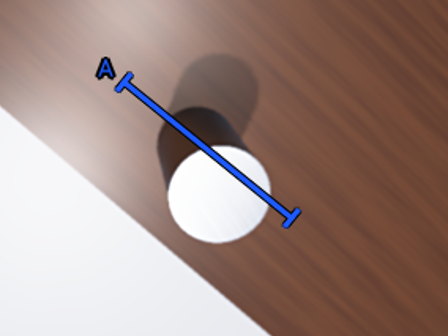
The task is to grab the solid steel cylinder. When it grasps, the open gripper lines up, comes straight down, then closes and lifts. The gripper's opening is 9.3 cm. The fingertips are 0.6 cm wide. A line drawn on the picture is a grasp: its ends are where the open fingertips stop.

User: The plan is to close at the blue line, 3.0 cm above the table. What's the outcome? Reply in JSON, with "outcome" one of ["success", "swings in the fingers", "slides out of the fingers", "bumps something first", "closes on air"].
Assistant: {"outcome": "success"}
